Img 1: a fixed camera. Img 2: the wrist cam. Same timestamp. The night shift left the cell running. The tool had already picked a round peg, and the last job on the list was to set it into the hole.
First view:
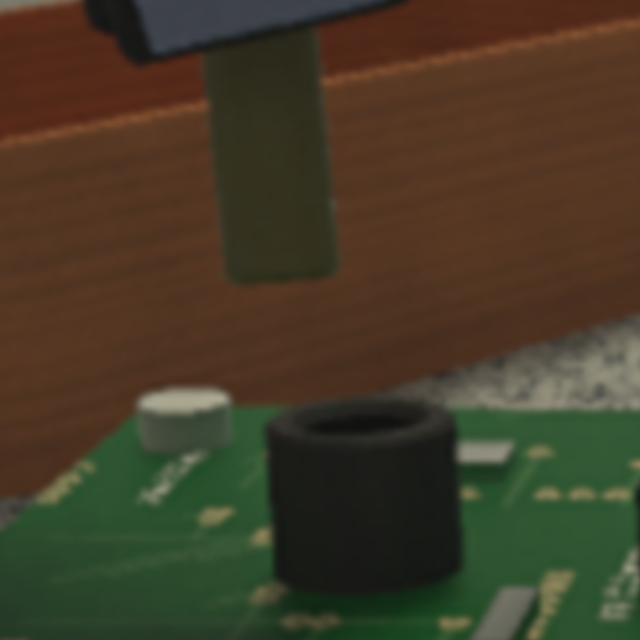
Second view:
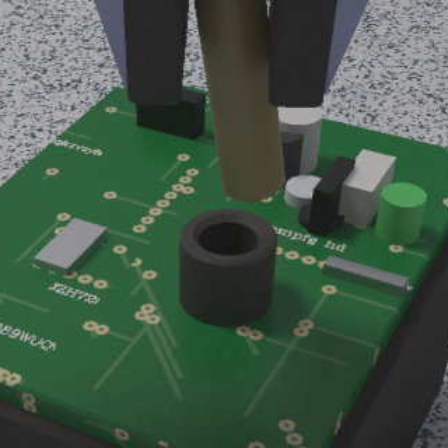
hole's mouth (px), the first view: (360, 417)
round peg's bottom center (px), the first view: (283, 280)
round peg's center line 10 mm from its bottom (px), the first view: (267, 117)
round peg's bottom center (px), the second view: (254, 187)
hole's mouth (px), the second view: (228, 234)
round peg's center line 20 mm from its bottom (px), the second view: (232, 16)
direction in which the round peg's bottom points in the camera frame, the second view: [0.19, 0.71, 0.68]
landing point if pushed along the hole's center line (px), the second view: (249, 257)
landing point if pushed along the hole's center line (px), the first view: (294, 434)
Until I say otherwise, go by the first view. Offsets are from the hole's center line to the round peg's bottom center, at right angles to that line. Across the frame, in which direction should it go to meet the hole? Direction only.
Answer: right
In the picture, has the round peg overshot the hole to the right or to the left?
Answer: It has overshot to the left.
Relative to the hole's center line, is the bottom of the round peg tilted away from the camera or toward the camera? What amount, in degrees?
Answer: toward, 10 degrees
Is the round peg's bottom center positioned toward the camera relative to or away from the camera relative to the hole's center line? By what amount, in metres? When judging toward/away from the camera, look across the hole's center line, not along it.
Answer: toward, 0.0034 m
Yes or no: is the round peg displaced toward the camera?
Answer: Yes
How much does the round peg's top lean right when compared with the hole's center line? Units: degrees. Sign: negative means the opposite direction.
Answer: -2
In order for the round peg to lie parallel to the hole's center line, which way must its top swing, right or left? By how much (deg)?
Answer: right, 2 degrees
